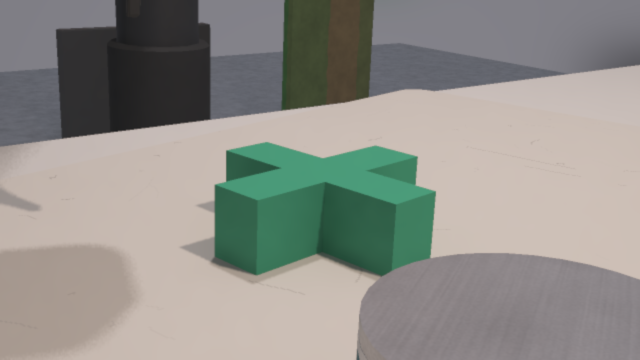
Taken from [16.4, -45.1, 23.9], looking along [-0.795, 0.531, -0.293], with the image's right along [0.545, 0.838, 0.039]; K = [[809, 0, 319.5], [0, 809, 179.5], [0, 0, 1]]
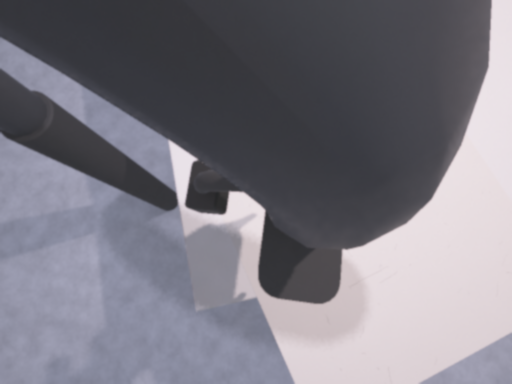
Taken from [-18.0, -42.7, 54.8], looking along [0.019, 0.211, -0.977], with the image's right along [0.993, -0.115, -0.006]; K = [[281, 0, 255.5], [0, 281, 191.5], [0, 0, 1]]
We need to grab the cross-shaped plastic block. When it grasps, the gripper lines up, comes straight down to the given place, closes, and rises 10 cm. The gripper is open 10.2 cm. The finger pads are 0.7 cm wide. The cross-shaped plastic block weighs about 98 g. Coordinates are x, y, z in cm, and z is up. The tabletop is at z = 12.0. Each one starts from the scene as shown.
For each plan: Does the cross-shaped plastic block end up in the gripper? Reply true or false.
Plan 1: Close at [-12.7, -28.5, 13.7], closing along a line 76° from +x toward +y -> false
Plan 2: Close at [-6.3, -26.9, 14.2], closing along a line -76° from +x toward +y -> true
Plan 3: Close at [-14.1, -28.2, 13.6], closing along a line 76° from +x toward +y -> false
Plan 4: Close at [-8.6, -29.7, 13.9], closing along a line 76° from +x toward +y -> true
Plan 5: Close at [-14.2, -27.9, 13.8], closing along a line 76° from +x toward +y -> false
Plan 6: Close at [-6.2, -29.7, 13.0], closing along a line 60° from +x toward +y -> false
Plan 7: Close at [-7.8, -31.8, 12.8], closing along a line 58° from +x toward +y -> false
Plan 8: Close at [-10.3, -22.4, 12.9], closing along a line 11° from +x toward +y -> false
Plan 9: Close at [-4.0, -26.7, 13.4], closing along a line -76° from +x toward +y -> false
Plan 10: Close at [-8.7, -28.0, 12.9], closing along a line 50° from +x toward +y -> true
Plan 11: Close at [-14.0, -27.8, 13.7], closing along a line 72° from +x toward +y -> false
